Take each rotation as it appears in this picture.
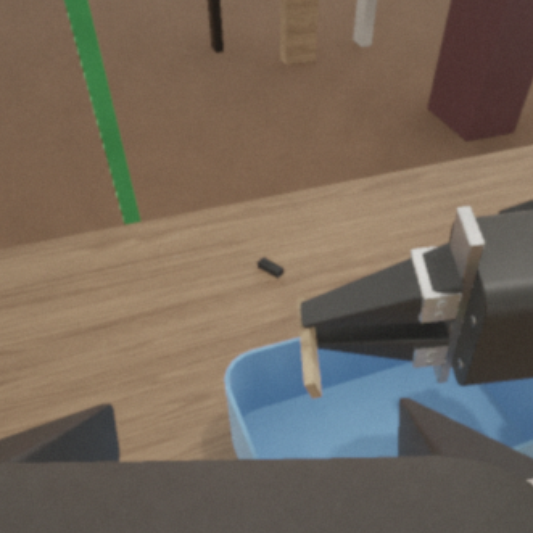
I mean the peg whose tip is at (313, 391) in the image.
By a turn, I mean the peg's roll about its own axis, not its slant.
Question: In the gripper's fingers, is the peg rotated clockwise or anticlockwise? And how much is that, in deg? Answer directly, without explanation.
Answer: Anticlockwise, 12°

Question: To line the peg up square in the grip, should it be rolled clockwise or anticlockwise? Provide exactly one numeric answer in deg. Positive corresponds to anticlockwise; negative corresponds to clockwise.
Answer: -12
